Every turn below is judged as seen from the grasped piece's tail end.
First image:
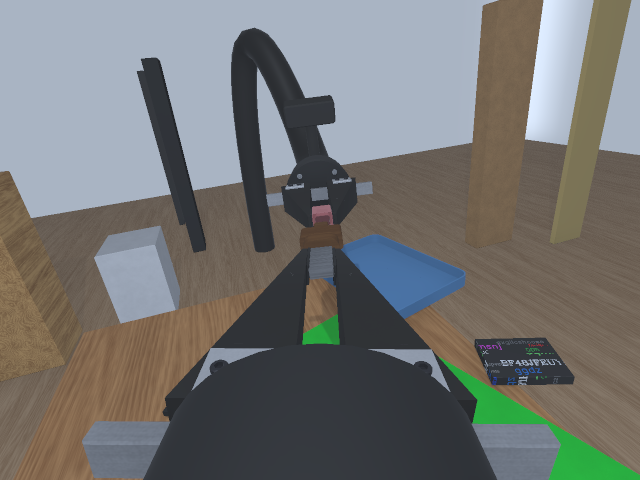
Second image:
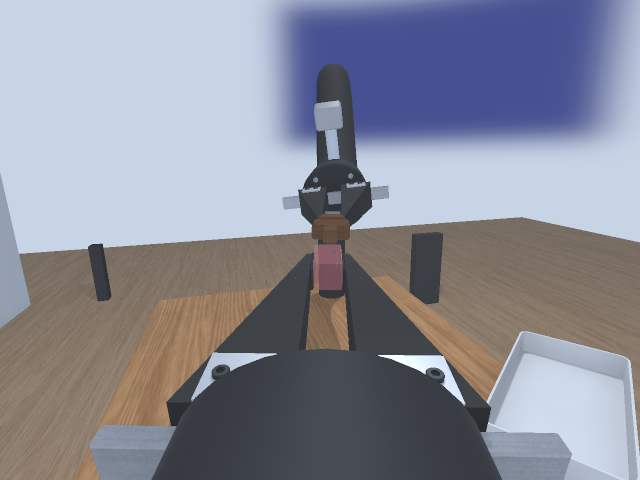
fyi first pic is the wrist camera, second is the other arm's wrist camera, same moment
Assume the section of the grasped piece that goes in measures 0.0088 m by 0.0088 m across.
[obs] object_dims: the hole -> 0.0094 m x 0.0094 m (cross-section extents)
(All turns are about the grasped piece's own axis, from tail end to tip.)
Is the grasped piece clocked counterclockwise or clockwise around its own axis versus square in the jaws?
counterclockwise

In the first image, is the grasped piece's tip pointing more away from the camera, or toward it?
away
